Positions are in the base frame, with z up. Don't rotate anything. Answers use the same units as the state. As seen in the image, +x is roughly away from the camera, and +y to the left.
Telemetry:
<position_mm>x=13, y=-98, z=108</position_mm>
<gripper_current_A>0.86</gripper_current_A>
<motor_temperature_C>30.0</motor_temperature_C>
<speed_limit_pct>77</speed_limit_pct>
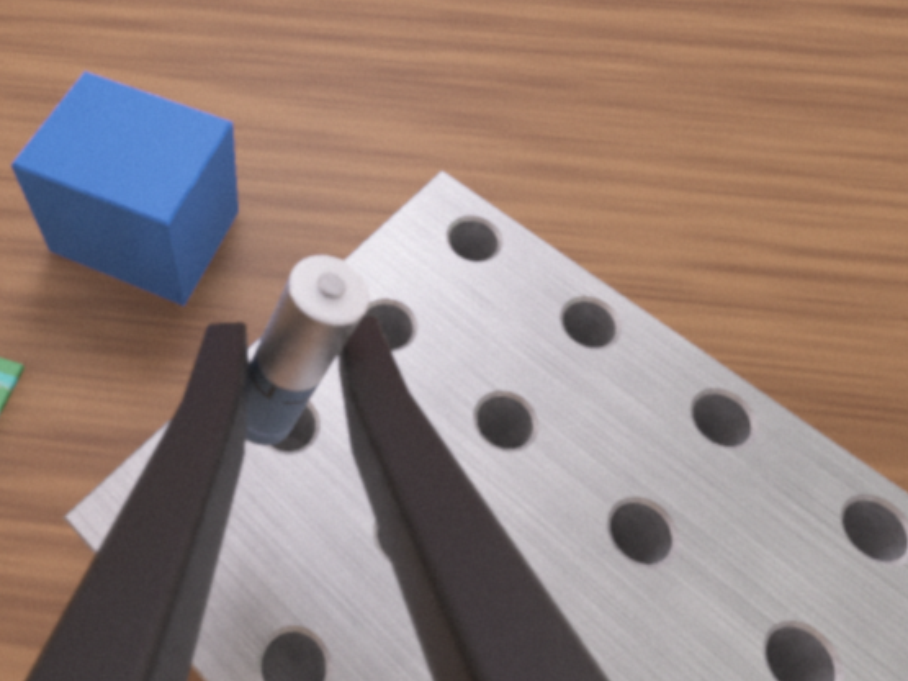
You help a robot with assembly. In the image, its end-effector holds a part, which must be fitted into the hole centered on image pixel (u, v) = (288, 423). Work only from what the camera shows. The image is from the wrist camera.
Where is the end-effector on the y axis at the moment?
-98 mm
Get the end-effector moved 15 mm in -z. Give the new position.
x=13, y=-98, z=93
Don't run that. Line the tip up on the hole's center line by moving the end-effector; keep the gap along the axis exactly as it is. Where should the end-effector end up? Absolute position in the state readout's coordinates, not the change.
x=27, y=-105, z=108
